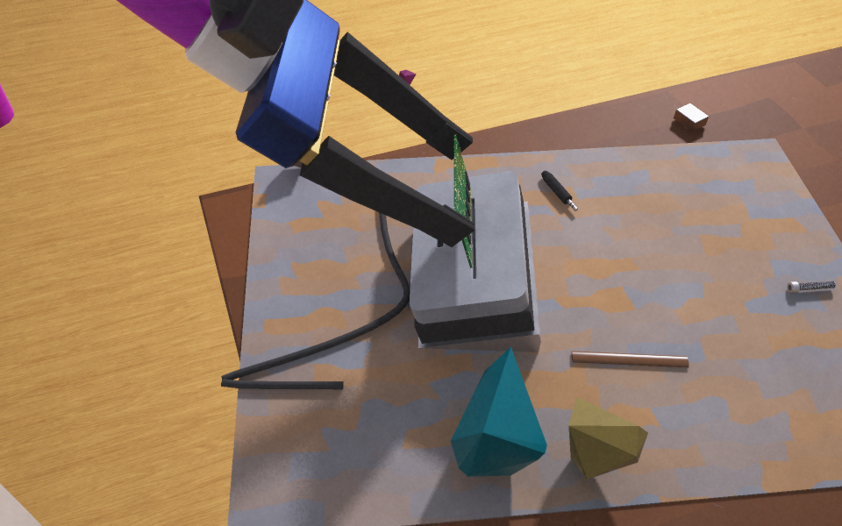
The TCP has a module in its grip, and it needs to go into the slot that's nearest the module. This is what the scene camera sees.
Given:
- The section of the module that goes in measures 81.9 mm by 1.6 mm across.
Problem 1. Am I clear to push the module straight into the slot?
Yes. It's lined up and straight, so push it straight in.
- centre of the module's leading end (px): (470, 226)
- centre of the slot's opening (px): (473, 236)
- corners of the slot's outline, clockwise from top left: (471, 199), (474, 199), (475, 276), (472, 277)
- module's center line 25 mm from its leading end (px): (464, 203)
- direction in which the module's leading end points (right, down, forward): [0.24, 0.64, 0.73]
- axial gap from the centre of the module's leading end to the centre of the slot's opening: 10.8 mm
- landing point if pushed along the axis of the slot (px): (473, 236)
